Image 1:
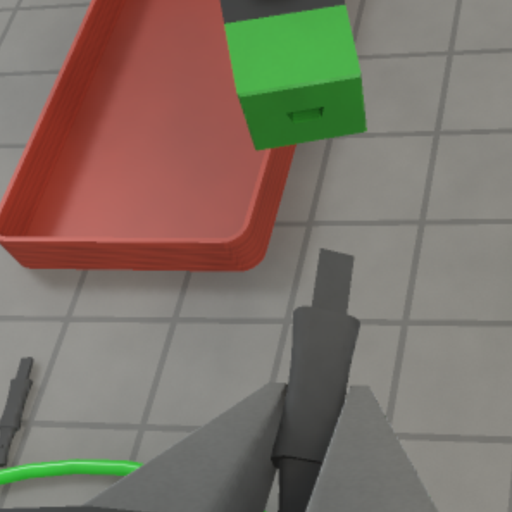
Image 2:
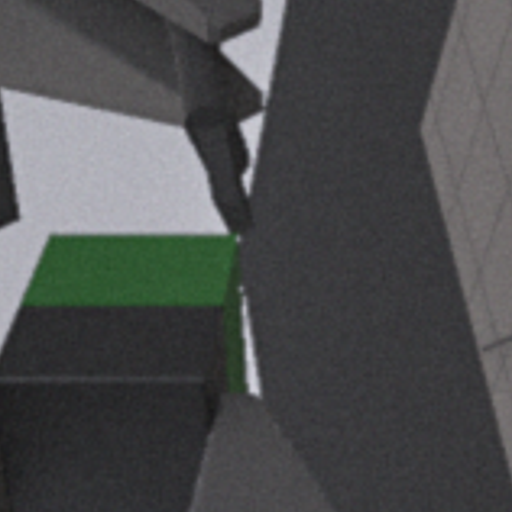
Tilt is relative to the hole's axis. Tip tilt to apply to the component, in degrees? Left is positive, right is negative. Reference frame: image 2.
+17°
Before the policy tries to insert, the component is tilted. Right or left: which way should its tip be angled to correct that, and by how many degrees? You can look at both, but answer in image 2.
Left, 17 degrees
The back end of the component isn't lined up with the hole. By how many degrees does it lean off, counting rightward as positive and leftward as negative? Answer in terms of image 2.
-17°
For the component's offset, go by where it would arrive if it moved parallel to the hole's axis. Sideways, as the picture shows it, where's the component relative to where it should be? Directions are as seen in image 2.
Too far right
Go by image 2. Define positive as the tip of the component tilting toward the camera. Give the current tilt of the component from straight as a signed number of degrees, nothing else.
-11
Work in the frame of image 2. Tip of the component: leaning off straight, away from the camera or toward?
Away
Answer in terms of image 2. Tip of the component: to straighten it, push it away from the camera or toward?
Toward
